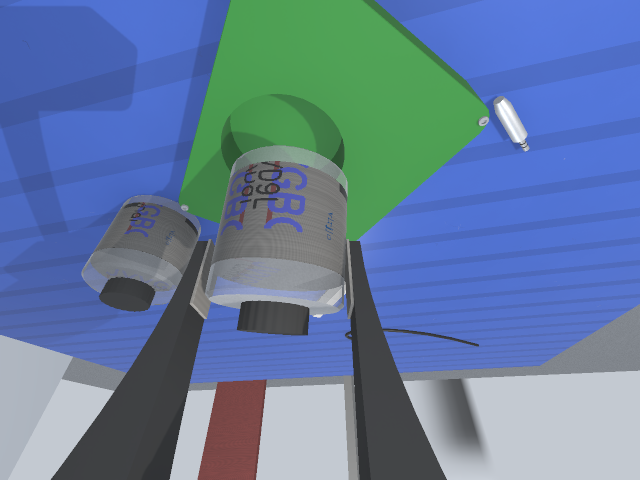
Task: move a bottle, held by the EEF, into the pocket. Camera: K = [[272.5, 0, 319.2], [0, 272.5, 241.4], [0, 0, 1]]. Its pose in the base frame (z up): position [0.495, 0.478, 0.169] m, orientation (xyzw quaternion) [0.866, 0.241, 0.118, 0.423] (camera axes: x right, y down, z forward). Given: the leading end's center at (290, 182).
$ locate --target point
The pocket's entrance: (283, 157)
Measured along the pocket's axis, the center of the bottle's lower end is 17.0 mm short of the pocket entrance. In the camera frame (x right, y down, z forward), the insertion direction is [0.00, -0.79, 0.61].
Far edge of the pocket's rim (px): (279, 200)
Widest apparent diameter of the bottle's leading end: 109 px
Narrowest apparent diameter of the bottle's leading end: 61 px
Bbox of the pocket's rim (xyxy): [221, 94, 344, 201]
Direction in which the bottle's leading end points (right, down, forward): [0.06, -0.93, 0.36]
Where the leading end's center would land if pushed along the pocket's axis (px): (292, 164)
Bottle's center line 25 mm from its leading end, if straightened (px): (287, 214)
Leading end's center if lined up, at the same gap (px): (281, 175)

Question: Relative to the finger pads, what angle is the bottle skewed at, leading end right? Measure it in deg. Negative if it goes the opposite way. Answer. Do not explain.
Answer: 4

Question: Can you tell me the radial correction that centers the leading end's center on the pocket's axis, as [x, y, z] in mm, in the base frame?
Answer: [-6.7, 1.7, 0.0]

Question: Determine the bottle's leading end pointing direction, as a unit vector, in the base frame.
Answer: [-0.09, 0.28, -0.96]

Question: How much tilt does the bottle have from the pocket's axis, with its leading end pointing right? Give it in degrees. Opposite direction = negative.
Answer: 1

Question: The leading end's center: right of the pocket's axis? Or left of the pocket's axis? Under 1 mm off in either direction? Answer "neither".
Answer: Right

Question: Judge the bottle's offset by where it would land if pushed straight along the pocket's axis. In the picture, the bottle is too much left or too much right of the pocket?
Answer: Too much right

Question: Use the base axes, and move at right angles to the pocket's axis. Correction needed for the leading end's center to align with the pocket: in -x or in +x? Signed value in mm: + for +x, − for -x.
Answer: -7

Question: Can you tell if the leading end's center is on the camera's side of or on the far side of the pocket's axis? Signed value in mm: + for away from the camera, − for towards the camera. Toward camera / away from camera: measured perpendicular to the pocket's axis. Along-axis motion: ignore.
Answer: 4

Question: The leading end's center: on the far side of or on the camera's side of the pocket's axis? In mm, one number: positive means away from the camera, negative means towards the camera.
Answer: 4

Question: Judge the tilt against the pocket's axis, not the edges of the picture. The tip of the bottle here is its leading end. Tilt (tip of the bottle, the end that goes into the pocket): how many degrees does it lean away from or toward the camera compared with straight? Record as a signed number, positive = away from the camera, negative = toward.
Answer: -17°

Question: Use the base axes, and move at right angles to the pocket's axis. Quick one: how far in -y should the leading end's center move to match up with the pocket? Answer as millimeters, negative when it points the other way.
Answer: -2
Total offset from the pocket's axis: 7 mm
